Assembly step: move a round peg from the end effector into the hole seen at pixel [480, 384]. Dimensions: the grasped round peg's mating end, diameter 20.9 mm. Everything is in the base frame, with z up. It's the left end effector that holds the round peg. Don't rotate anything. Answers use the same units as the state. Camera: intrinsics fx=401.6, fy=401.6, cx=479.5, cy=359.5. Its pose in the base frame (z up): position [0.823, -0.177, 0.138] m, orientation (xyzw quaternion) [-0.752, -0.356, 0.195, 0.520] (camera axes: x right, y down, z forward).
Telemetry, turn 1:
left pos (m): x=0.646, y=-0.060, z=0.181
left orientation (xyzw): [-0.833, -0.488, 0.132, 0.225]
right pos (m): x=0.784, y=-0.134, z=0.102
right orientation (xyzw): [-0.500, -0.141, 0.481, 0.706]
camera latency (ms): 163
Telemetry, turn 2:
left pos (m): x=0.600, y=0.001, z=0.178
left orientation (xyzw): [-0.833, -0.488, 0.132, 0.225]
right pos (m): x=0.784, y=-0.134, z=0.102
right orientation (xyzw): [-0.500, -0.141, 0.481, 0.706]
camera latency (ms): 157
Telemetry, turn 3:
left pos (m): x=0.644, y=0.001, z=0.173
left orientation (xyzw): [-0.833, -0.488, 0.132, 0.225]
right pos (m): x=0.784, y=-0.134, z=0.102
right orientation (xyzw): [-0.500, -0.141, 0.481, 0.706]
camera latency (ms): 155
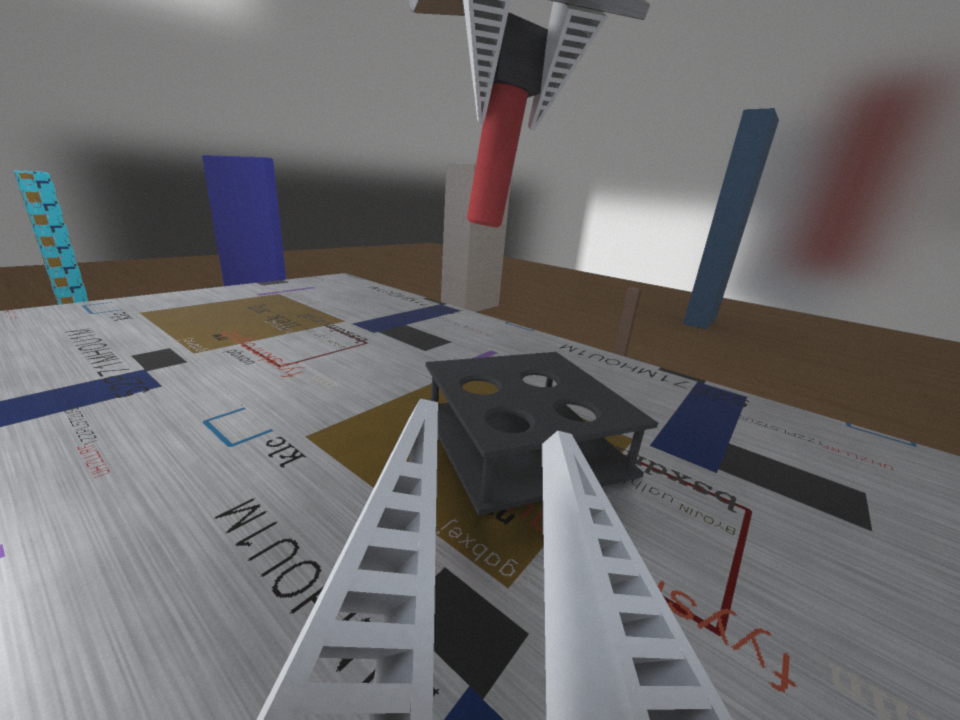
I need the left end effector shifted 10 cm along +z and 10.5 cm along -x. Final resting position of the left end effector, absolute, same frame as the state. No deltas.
x=0.539, y=0.001, z=0.273

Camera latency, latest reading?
155 ms

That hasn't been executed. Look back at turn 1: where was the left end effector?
x=0.646, y=-0.060, z=0.181
